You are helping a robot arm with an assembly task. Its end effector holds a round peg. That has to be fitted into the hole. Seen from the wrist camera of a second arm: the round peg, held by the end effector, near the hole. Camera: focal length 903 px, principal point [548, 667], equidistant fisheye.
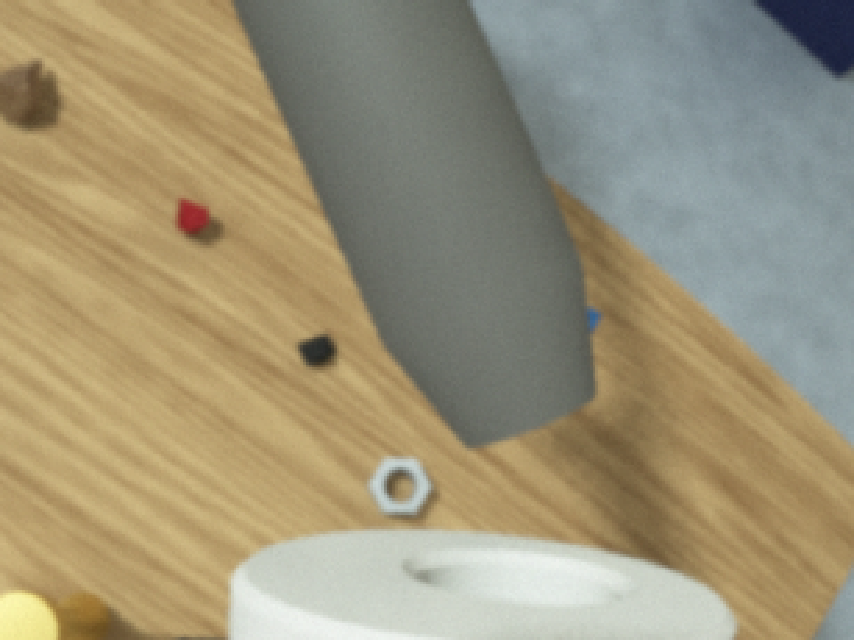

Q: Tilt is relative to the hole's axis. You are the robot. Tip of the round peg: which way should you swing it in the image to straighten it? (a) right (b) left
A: b

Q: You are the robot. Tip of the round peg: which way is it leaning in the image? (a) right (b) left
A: a

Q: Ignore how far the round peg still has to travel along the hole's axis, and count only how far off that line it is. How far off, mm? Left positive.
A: 0.8 mm

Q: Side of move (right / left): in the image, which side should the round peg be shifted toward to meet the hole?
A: Right

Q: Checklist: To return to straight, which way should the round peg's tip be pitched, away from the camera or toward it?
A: The tip should be pitched 7° toward the camera.

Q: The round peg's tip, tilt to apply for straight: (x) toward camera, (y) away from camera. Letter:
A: x
